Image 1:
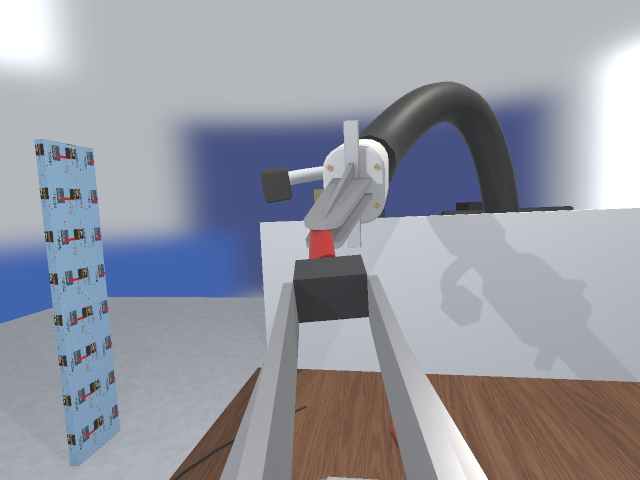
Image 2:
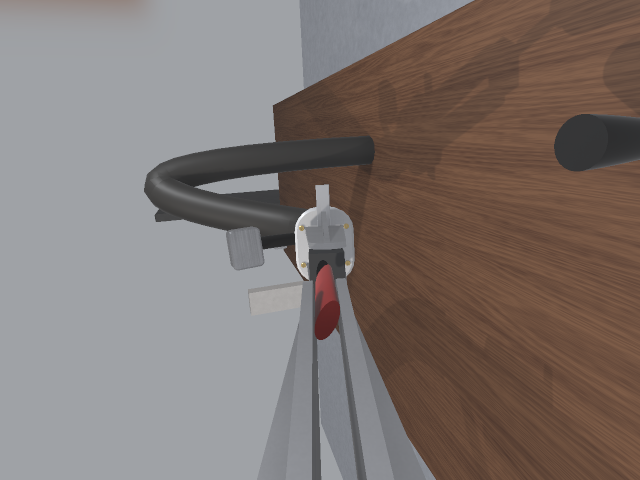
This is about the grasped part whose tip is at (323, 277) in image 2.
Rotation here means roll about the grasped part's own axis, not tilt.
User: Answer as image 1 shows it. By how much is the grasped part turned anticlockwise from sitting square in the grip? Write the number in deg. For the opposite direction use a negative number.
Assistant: 28
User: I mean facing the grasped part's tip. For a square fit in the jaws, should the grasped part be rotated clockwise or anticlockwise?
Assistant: clockwise
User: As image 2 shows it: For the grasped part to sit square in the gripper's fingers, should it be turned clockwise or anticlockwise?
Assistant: anticlockwise
